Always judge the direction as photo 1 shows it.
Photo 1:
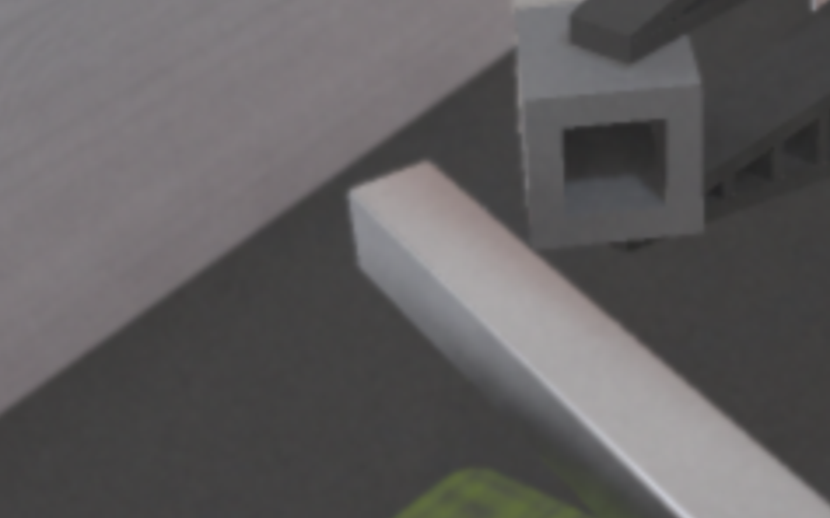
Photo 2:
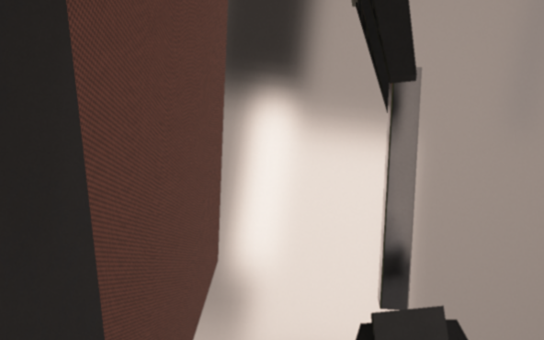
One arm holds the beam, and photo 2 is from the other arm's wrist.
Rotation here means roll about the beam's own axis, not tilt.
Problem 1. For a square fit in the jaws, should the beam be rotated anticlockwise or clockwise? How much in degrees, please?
5° clockwise
